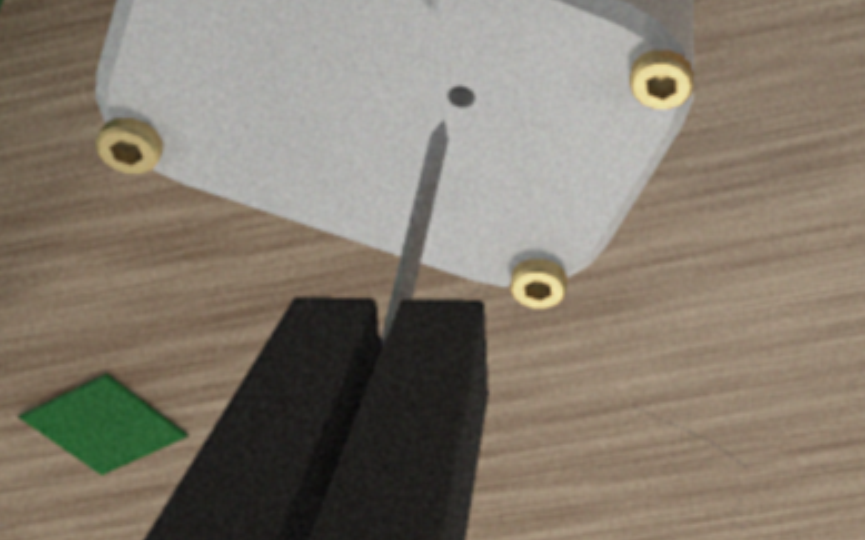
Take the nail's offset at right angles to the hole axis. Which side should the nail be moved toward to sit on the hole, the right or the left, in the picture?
right
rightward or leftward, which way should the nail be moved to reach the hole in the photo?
rightward
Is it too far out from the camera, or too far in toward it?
Too far in toward the camera, 2.9 mm.
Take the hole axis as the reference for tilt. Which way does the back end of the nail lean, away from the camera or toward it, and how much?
Toward the camera, 3 degrees.
